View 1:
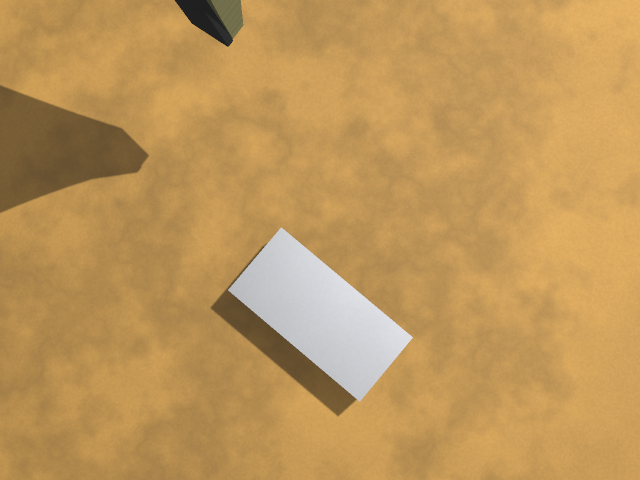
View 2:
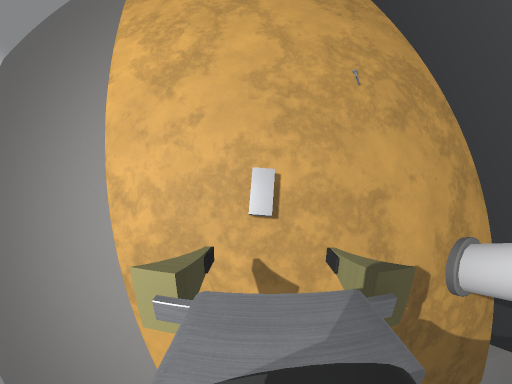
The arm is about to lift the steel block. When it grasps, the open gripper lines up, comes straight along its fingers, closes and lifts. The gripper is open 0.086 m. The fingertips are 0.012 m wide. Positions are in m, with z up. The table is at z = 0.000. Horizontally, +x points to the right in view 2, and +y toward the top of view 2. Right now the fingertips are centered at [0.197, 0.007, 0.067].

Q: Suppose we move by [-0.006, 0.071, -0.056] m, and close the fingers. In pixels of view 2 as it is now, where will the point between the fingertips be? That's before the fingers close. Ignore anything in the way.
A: [261, 179]

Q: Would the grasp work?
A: Yes
